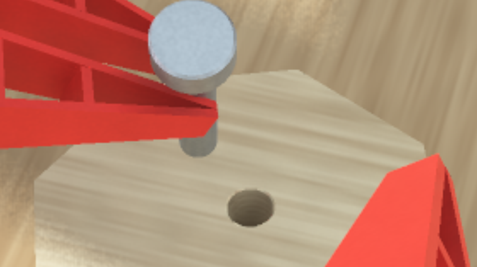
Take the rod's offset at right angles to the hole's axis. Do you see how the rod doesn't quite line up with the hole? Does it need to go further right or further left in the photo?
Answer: It needs to go further right.
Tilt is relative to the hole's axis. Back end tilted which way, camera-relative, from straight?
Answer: Toward the camera.
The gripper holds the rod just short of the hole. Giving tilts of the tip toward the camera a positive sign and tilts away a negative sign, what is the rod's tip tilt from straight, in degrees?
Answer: -17°
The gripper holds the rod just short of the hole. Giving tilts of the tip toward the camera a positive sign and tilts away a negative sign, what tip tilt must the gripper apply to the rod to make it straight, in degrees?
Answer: +17°
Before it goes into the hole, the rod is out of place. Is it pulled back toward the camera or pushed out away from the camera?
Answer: Pulled back
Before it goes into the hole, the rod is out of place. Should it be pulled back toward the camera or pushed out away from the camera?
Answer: Pushed out
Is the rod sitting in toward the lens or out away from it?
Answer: in
